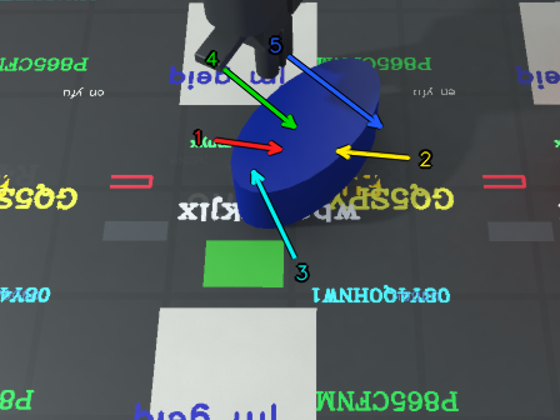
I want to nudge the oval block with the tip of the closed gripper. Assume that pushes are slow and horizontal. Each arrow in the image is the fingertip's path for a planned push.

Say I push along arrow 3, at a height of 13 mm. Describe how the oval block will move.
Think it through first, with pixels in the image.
The push goes from (294, 257) to (253, 172).
In the image, it goes mostly up.
The center of mass is at (307, 142). Projected to the push's height, it's at (307, 147).
The push's line passes left of the center of mass.
Pushing up, left of the center of mass, turns it clockwise.
Answer: It slides, and turns clockwise by about 30° (seen from above).
